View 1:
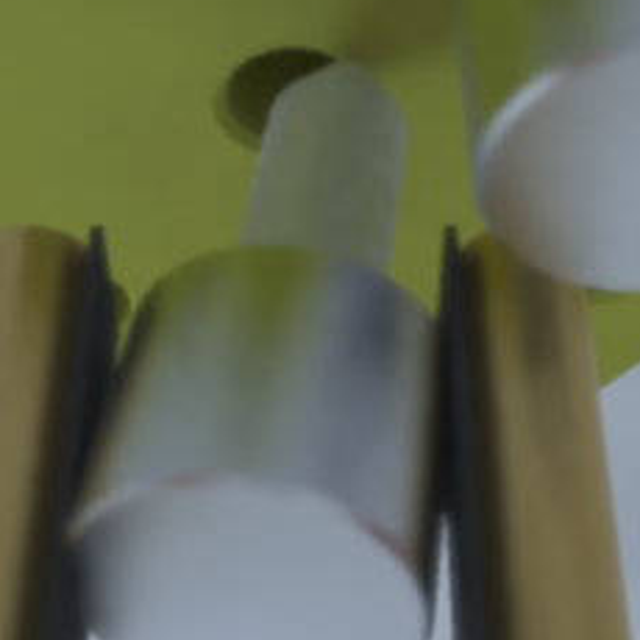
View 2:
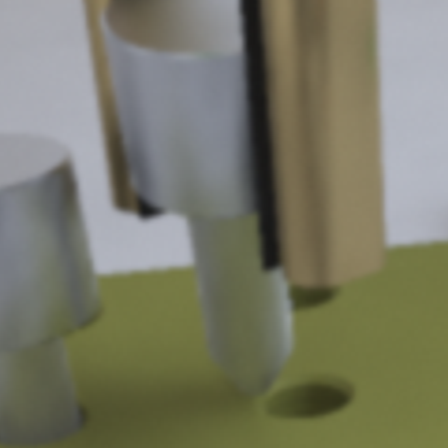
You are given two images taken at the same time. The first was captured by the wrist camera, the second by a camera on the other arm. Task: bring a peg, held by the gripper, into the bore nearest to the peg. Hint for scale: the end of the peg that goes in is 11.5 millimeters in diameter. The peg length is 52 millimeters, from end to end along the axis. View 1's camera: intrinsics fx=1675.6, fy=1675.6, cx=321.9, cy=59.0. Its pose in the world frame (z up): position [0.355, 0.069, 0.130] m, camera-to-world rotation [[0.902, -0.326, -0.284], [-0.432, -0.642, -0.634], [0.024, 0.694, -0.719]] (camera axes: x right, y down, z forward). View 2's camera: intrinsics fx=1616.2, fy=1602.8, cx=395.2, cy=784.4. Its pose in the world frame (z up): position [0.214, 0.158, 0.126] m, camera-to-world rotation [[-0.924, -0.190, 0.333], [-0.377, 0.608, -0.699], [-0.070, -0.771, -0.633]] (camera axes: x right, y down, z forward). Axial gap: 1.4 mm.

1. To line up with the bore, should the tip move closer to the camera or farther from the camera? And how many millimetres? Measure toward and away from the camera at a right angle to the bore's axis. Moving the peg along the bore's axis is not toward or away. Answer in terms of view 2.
closer, 1 mm

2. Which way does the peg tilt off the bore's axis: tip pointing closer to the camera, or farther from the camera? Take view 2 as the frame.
farther

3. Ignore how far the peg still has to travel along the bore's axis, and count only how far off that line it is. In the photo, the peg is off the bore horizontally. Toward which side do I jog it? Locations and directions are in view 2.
The right side

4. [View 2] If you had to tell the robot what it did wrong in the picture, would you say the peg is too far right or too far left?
I'd say it's too far left.
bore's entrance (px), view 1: [292, 104]
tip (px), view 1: [348, 78]
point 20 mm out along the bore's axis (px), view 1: [295, 284]
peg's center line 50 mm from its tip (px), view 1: [250, 570]
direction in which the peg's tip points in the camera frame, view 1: [0.13, -0.60, 0.79]
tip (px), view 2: [256, 387]
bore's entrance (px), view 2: [304, 395]
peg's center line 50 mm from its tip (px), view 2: [205, 27]
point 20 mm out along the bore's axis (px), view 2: [288, 254]
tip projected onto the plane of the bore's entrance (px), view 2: [257, 397]
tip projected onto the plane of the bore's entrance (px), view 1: [347, 66]

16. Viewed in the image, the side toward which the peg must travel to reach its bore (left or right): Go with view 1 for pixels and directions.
Left

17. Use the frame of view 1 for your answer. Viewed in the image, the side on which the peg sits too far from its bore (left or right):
Right
